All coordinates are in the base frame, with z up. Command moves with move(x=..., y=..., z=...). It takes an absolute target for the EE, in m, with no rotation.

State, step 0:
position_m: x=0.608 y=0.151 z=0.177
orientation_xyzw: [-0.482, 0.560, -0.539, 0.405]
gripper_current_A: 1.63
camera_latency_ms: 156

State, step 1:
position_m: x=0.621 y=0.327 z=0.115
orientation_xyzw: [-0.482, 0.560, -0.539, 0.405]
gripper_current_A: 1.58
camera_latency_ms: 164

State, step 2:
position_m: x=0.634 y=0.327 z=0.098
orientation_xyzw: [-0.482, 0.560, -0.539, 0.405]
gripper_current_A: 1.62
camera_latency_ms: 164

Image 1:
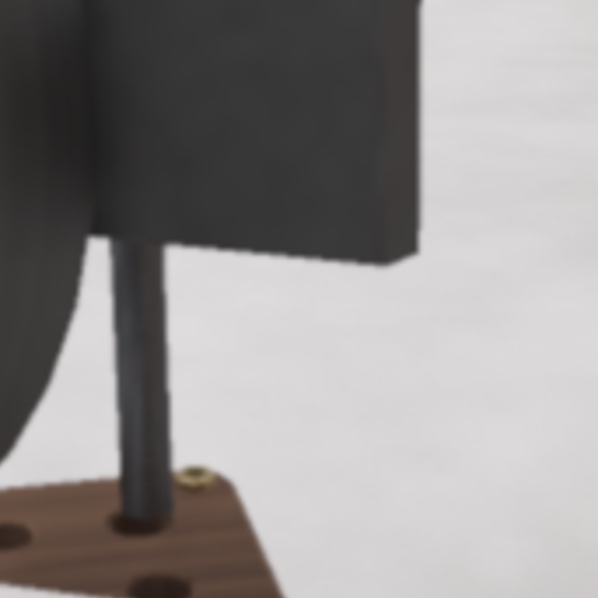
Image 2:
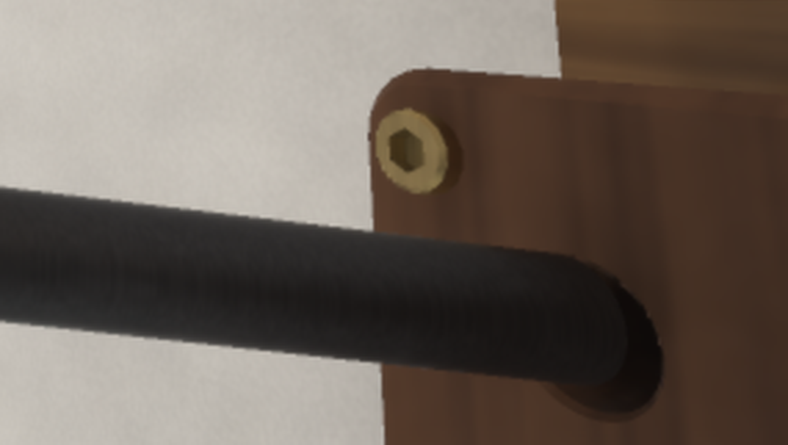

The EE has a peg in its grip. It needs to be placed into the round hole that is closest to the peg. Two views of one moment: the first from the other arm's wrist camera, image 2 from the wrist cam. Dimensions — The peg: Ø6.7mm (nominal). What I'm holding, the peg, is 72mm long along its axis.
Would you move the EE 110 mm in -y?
move(x=0.634, y=0.217, z=0.098)
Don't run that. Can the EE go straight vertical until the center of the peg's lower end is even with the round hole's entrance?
move(x=0.634, y=0.327, z=0.096)
